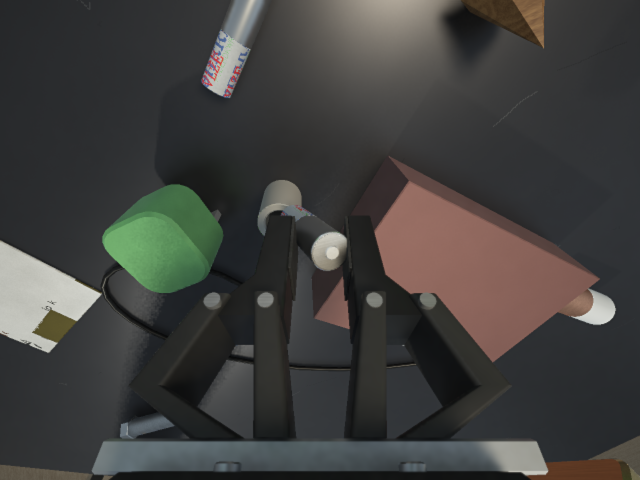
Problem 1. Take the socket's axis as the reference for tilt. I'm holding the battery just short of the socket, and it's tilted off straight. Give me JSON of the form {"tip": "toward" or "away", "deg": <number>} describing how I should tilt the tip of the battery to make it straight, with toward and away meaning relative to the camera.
{"tip": "toward", "deg": 16.8}

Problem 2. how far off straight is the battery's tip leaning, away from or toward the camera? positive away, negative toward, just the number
+16.8°

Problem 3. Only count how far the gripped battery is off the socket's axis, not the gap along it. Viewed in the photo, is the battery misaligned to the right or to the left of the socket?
Right

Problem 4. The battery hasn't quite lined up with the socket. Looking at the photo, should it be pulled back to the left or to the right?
It should be pulled back to the left.

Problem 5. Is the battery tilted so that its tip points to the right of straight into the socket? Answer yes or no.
no

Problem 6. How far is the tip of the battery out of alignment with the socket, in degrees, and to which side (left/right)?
14.4 degrees, left

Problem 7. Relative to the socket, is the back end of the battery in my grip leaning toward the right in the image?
Yes

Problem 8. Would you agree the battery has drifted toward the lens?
Yes

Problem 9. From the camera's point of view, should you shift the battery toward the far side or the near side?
The far side
